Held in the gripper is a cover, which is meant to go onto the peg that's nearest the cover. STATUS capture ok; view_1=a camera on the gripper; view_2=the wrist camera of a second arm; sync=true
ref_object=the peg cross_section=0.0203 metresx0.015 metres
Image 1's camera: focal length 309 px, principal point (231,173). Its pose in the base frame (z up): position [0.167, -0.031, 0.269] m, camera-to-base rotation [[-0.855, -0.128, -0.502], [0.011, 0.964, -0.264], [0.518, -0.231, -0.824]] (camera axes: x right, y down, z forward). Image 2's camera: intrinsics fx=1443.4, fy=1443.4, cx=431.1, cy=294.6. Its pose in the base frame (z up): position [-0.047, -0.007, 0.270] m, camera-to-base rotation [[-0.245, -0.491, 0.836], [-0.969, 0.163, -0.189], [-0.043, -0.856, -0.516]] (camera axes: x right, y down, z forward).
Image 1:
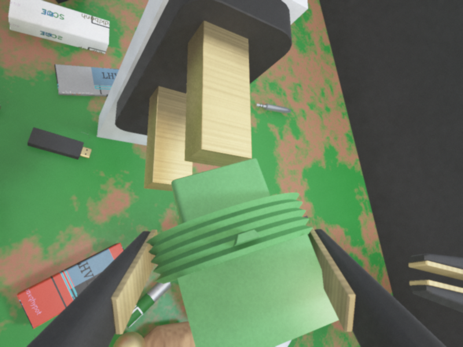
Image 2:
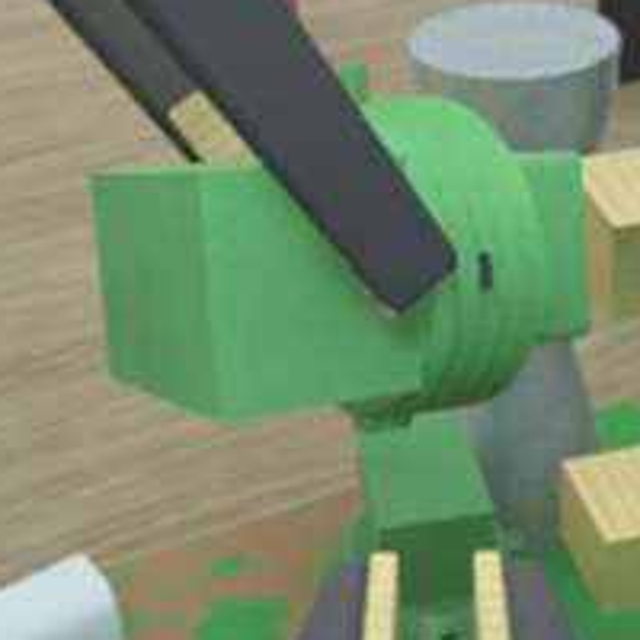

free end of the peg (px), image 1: (217,159)
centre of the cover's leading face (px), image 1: (212,179)
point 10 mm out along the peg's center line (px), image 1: (217,186)
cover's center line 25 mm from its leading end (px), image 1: (235,248)
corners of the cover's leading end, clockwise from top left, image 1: (170,180), (257,156), (245,179), (174,199)
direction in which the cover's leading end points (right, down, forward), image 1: [-0.32, -0.91, 0.28]
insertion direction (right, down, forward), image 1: [-0.01, -0.96, 0.26]
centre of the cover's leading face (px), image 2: (525,240)
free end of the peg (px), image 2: (586,239)
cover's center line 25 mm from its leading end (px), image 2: (362,260)
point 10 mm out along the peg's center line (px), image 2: (515,251)
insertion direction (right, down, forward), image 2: [0.97, -0.16, 0.19]
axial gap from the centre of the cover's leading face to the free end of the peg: 8 mm
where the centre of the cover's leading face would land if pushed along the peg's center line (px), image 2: (580,232)
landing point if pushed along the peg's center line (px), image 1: (212,158)
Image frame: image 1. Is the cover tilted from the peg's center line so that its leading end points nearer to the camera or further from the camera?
further
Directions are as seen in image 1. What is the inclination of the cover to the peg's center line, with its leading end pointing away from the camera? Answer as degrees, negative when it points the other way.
3
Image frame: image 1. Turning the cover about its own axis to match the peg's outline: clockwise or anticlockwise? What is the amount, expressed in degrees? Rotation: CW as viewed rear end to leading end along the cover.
23 degrees clockwise
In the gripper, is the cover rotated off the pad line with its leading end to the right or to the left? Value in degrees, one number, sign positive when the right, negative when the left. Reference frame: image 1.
-18
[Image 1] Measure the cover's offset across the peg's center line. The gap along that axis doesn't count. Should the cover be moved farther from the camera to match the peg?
Yes
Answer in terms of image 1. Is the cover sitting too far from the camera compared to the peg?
No
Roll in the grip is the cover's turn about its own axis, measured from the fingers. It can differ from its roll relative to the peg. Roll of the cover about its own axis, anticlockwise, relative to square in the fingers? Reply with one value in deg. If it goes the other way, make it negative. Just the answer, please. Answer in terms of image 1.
-8
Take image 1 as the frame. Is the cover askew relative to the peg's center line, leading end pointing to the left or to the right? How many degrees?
18 degrees left
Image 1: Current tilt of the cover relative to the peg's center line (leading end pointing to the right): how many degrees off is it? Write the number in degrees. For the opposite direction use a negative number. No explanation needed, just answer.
-18
